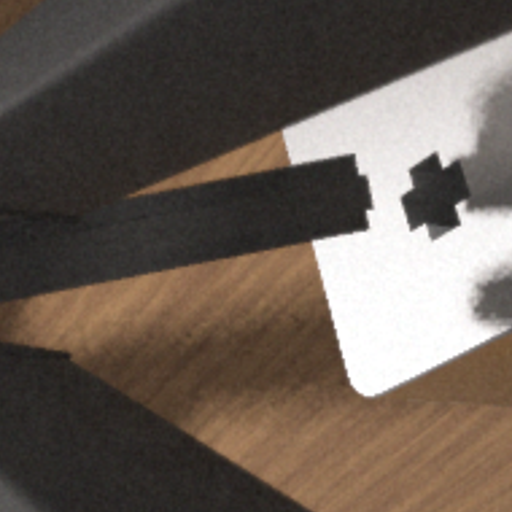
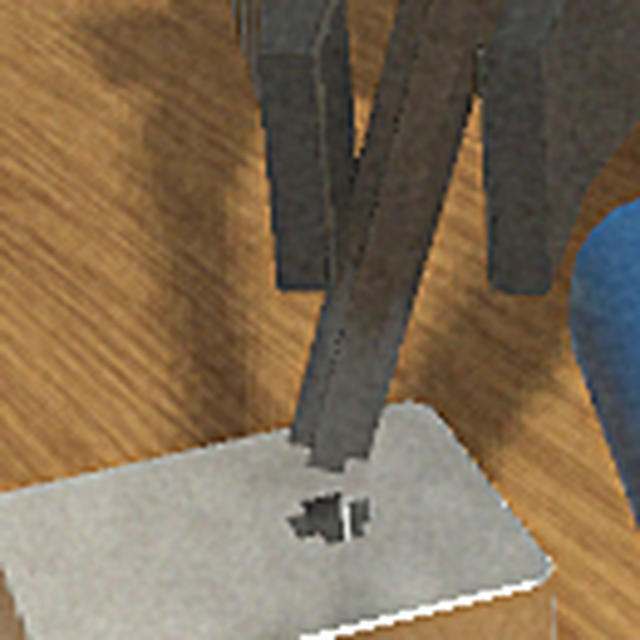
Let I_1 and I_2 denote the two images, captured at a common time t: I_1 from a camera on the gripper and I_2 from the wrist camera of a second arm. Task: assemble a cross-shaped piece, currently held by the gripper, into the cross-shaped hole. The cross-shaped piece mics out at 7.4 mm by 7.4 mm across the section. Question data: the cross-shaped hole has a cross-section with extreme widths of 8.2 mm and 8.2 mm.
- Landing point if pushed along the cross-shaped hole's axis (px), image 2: x=338, y=522
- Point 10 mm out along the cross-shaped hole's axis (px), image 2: x=325, y=424
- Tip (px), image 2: x=330, y=437
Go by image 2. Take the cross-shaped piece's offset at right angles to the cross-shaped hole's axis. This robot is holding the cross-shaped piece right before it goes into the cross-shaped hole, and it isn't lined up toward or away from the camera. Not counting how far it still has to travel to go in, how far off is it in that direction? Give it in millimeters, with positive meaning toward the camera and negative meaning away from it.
+0.8 mm
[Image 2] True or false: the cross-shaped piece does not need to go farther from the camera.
False
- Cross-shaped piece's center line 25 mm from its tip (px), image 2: x=377, y=266
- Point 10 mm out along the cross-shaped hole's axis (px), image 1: x=354, y=185
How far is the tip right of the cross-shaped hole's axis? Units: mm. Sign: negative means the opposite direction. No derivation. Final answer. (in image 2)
+0.3
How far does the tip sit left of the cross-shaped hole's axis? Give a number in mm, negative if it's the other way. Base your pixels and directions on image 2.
-0.3
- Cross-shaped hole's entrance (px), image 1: x=434, y=196
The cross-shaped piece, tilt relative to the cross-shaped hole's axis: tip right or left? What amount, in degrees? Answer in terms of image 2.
12 degrees left
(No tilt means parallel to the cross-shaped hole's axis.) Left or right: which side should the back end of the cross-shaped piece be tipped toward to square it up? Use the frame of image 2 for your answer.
Left
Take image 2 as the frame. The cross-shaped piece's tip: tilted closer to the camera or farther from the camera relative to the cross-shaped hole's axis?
Farther
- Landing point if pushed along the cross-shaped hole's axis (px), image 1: x=428, y=201
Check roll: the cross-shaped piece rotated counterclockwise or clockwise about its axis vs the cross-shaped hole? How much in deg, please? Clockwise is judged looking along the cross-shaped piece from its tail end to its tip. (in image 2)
26 degrees clockwise
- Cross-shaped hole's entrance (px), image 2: x=334, y=518
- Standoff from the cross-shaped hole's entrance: 9.0 mm
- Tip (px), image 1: x=356, y=191
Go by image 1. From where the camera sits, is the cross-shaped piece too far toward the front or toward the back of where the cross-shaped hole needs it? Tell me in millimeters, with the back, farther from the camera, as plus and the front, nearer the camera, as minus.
+0.7 mm
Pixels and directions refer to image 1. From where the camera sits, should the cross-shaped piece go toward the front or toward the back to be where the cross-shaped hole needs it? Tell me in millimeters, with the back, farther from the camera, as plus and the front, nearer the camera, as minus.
-0.7 mm
